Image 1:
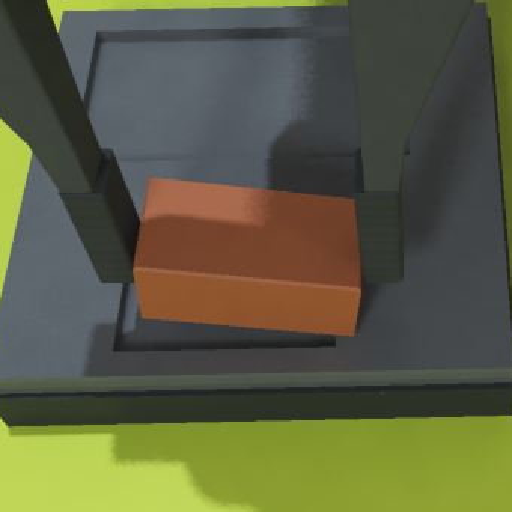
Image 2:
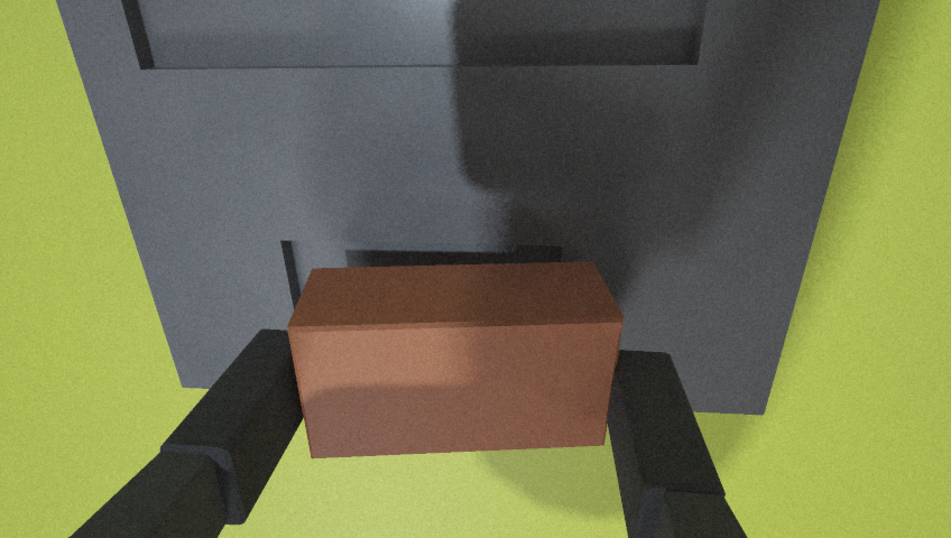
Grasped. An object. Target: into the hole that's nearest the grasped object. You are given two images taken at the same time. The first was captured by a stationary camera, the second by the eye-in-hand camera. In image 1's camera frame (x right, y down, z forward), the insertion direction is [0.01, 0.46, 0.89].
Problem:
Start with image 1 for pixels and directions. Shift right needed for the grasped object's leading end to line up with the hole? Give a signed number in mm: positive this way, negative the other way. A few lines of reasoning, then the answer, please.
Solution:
Leading end at [253, 283], hole at [228, 298]
Gap along the axis ≈ 5.2 mm
Pushed straight in, it lands at [257, 296]
Its miss has a component of 28.2 px right
Scale that way ≈ 3.96 px/mm
Offset = 28.2 / 3.96 = 7.1 mm
Answer: -7.1
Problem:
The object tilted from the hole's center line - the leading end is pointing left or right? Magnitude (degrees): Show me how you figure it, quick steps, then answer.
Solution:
Leading end at [253, 283]
20 mm back along its center line: [253, 232]
If it were straight, that would be at [239, 230]
The difference has a component of 12.7 px right
At about 4.34 px/mm, that's 12.7 / 4.34 = 2.9 mm
Its rear end leans asin(2.9 / 20) = 8° that way, so its leading end points left
Answer: Left, 8°
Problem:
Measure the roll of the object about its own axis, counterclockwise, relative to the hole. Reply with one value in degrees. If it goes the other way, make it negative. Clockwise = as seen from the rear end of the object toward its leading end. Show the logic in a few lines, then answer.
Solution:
Across its leading end, its midline runs from [151, 274] to [353, 292]
Matched to the hole, that would run from [151, 276] to [353, 290]
So it's rolled about 1° clockwise
Answer: -1
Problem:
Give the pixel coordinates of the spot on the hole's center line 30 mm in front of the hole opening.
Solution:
[203, 219]
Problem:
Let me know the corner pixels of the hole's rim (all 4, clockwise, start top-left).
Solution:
[127, 252], [337, 247], [335, 347], [112, 351]
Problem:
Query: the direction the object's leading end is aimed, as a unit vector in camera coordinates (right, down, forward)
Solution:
[-0.15, 0.44, 0.89]
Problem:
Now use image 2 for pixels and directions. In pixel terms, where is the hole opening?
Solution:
[423, 312]
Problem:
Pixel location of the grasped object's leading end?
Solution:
[455, 325]
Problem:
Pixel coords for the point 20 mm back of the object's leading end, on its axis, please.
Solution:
[459, 393]
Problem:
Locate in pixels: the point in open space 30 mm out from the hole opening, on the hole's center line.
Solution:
[389, 412]
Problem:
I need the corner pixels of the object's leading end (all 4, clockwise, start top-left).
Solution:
[316, 269], [588, 263], [575, 373], [333, 382]
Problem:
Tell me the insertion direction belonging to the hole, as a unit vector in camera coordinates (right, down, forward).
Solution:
[0.09, -0.45, 0.89]
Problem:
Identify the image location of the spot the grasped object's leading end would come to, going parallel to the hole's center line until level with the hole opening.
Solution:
[458, 311]
